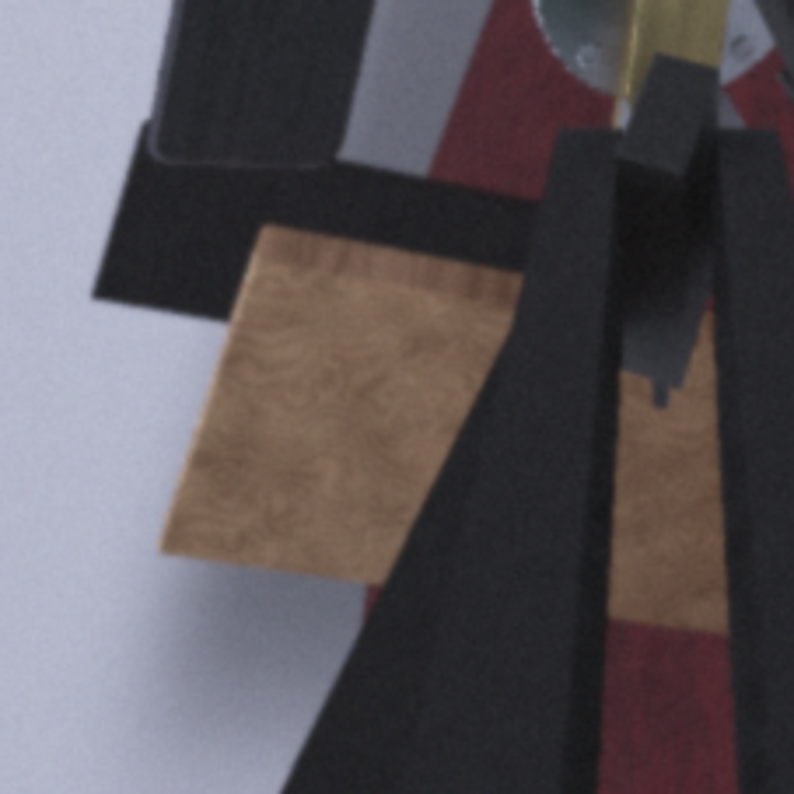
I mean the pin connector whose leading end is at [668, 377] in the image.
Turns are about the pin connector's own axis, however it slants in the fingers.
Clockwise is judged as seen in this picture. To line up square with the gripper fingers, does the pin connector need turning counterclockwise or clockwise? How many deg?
18° counterclockwise
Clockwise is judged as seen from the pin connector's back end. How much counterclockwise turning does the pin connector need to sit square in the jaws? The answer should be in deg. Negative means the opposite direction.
18
